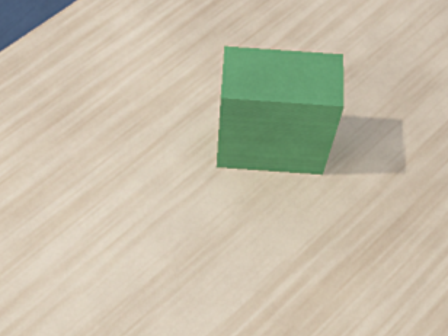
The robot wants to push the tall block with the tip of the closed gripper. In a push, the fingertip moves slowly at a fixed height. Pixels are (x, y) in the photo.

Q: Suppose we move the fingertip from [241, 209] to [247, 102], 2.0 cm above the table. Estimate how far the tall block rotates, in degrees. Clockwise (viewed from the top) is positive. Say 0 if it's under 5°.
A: 54
